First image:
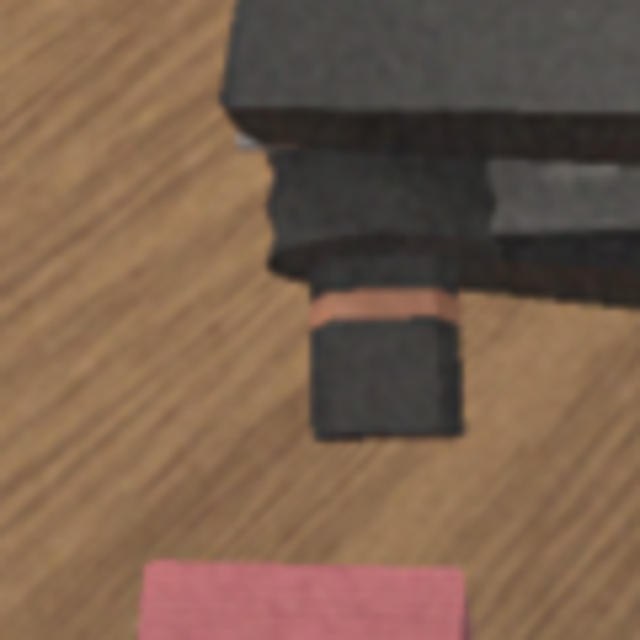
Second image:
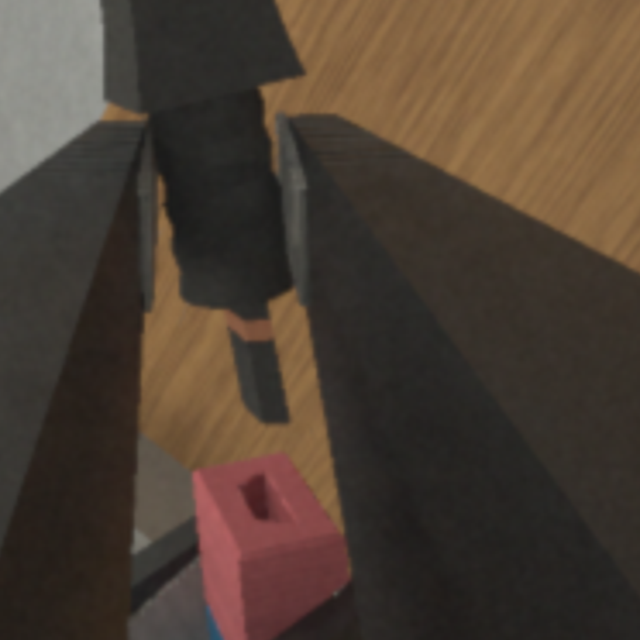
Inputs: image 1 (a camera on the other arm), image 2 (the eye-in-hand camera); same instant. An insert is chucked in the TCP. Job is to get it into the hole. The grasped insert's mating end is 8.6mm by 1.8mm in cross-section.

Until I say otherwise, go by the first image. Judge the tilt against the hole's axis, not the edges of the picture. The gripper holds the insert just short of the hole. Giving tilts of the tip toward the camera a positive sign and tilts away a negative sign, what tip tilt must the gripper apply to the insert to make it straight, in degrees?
+4°

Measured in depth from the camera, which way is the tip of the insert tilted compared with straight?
Away from the camera

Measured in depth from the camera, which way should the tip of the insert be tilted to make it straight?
Toward the camera

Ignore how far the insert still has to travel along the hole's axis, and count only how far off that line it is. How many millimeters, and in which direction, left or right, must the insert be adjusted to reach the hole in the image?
3.7 mm, left

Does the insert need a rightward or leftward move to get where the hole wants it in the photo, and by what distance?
Leftward, 3.7 mm

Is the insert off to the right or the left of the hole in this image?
The right

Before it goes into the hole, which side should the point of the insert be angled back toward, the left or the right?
It should be angled back toward the left.

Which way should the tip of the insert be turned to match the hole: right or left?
Left
